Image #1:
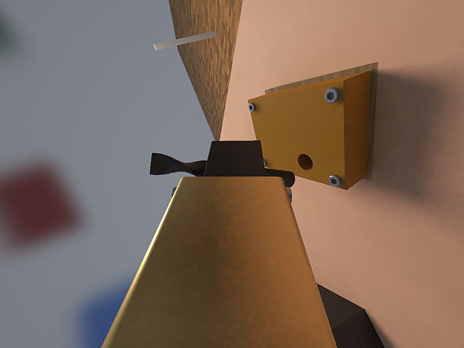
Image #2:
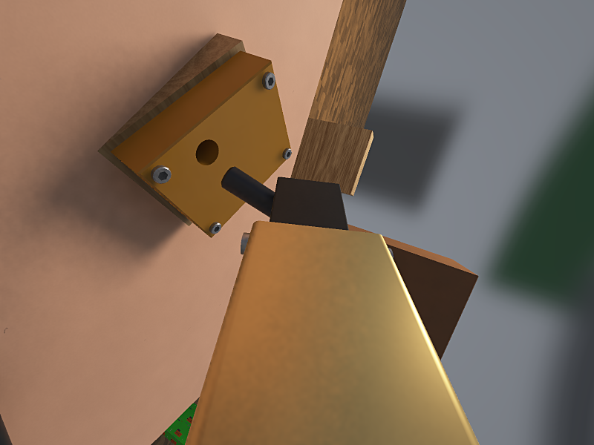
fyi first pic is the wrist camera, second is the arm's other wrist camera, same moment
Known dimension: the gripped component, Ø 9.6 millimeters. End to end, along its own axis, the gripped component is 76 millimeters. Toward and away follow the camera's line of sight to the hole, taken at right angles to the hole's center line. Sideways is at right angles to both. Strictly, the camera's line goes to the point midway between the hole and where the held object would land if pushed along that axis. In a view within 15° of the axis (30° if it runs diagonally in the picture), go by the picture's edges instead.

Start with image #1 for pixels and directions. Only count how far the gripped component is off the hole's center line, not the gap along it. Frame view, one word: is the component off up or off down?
down

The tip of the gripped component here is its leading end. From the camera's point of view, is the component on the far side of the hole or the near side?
The near side

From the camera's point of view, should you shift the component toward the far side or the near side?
The far side

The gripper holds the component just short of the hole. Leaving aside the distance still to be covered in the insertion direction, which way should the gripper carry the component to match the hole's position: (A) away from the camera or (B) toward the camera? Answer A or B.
A

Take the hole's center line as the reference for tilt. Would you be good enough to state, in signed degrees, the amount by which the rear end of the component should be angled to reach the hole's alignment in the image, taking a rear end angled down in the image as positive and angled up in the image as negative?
+29°
